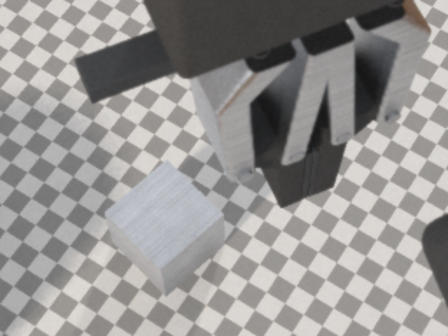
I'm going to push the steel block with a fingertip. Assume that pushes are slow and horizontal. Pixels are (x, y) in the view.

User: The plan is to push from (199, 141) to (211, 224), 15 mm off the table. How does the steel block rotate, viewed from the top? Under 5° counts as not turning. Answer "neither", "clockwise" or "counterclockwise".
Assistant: clockwise
